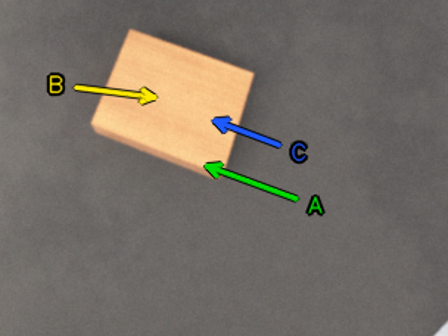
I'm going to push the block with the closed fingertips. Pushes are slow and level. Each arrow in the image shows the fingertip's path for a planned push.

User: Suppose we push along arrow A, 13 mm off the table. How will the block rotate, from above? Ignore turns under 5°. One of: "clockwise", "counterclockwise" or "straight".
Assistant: clockwise
